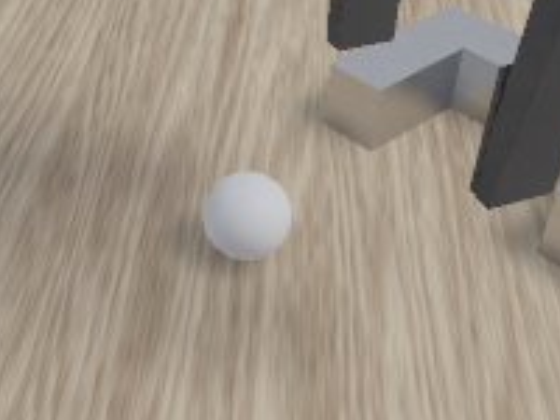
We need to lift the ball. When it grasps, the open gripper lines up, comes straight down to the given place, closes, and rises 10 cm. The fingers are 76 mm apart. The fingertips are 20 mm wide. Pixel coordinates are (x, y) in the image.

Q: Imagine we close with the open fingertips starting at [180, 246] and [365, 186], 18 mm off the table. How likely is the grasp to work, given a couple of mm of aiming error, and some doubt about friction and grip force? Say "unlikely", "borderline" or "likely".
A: likely
